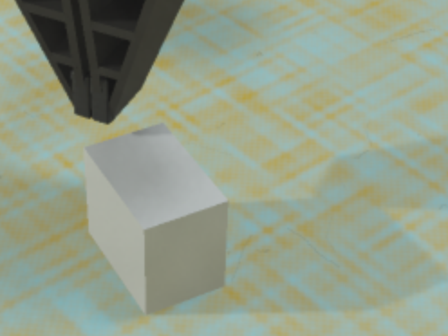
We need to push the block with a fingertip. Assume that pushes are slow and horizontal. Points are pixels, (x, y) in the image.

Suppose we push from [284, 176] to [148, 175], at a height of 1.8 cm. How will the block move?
It slides, and turns counterclockwise by about 35° (seen from above).

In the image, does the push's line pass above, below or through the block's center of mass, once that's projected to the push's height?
Above it

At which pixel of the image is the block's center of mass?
[154, 217]

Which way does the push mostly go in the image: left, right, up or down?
left
